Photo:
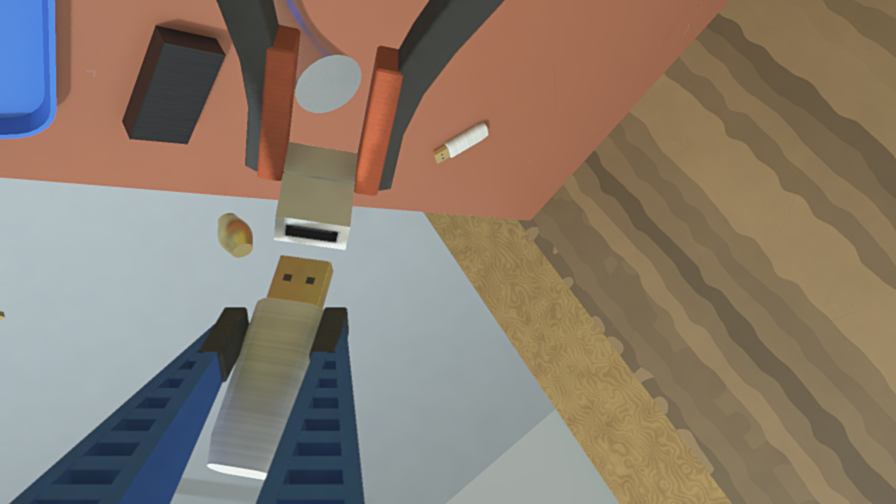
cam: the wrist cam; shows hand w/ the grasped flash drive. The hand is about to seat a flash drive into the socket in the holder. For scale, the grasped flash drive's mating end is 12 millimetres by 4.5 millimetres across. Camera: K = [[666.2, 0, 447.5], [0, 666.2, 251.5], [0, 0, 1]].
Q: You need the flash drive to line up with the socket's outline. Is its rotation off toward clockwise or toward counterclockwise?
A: It's off toward counterclockwise.

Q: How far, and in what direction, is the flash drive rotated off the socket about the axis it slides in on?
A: 14 degrees counterclockwise

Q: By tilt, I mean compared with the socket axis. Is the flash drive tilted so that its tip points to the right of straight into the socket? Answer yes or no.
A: yes

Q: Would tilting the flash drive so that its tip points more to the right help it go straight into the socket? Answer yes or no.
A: no

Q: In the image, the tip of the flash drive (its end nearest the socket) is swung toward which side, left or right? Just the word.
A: right

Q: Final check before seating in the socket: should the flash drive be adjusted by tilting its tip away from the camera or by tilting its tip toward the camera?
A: It should be adjusted by tilting its tip 5° away from the camera.

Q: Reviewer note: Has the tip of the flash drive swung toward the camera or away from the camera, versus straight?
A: The tip has swung 5° toward the camera.
